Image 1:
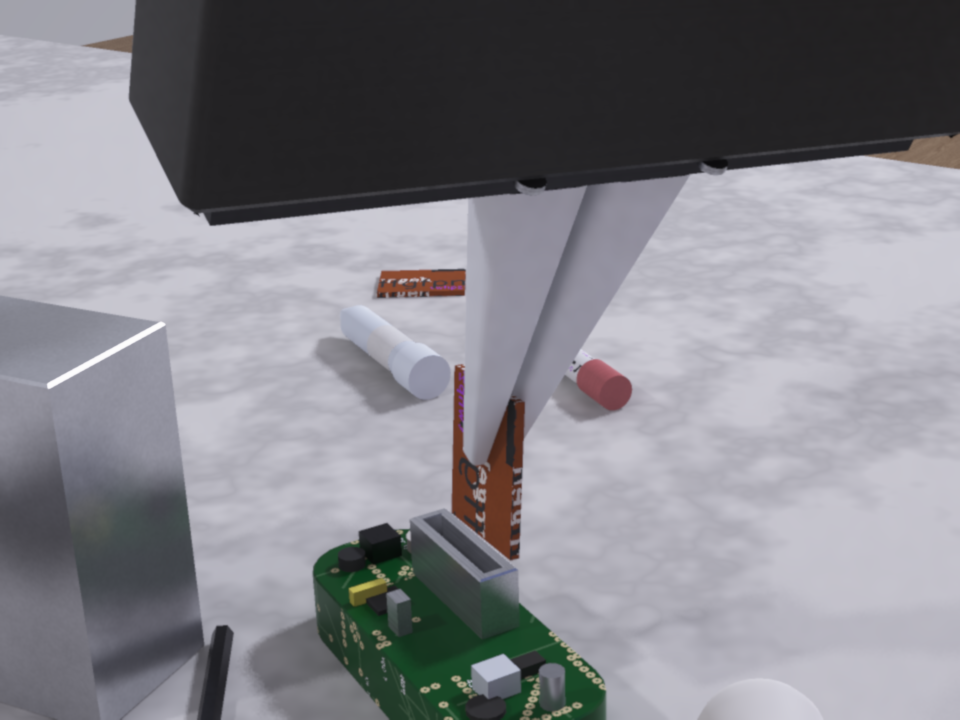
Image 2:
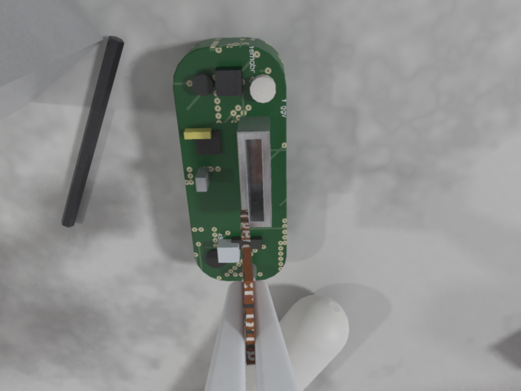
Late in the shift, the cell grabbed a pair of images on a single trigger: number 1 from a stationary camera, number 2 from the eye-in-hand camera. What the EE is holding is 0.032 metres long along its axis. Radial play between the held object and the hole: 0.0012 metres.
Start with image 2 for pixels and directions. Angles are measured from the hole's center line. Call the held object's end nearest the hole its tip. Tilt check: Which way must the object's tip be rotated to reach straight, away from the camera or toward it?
The tip must be rotated 3° toward the camera.
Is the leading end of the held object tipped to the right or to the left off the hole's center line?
left
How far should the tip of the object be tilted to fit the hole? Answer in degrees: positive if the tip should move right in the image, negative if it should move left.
+5°
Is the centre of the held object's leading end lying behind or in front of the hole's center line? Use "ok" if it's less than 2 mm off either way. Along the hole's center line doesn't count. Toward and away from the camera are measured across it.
behind
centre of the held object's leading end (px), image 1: (484, 535)
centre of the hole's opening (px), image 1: (462, 542)
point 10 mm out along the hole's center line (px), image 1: (460, 499)
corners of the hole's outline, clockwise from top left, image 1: (423, 519), (441, 513), (503, 566), (484, 572)
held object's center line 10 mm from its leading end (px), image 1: (485, 489)
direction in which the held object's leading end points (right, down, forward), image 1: [-0.03, 0.95, 0.32]
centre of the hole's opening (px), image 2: (255, 183)
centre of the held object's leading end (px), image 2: (245, 246)
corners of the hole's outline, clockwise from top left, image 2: (245, 140), (261, 139), (264, 221), (249, 222)
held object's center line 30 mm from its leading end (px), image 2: (249, 319)
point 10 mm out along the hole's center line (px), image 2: (254, 199)
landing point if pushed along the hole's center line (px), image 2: (246, 228)
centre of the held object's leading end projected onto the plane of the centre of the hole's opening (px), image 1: (485, 578)
